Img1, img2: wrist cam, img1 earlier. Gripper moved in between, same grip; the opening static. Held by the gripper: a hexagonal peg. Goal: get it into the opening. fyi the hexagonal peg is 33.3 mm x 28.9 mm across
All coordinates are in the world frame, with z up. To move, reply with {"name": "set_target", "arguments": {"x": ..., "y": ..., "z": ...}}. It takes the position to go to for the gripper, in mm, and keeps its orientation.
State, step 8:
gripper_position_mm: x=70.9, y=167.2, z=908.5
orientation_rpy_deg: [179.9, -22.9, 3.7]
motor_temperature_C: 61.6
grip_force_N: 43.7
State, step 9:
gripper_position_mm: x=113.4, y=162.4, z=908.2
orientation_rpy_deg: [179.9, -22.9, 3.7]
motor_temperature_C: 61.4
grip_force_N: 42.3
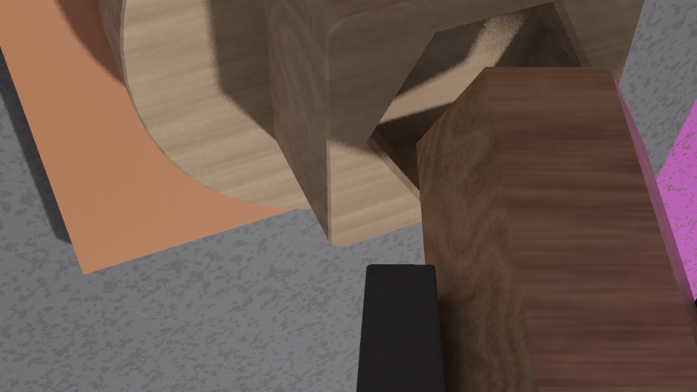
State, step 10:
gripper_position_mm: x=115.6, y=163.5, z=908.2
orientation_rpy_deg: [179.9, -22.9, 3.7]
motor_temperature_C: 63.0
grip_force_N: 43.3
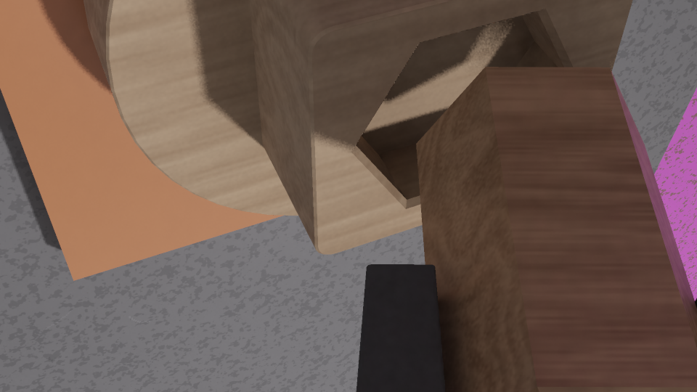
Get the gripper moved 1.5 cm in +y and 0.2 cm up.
{"name": "set_target", "arguments": {"x": 115.6, "y": 178.5, "z": 910.2}}
